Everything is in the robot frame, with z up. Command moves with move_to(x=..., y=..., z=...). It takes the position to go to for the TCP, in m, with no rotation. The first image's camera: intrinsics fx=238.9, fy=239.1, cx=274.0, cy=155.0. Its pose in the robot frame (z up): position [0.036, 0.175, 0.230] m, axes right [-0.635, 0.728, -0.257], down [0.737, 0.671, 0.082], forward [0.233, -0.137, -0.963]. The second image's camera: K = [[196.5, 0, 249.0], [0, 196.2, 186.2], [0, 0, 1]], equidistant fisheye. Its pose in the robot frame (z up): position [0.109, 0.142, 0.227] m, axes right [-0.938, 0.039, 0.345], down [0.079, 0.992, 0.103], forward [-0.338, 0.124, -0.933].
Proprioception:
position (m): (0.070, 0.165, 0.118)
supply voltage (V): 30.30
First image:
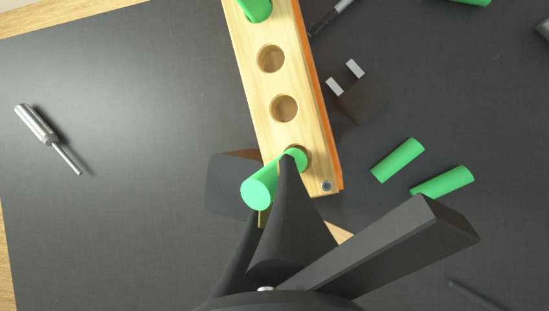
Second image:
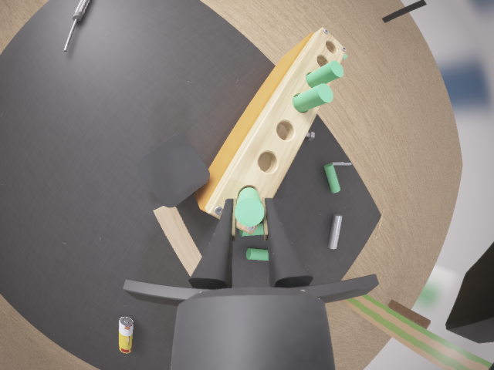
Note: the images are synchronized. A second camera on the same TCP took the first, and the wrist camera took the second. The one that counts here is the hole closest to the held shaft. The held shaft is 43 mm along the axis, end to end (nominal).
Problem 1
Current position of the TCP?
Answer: (0.070, 0.165, 0.118)

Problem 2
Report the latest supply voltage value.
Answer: 30.30 V
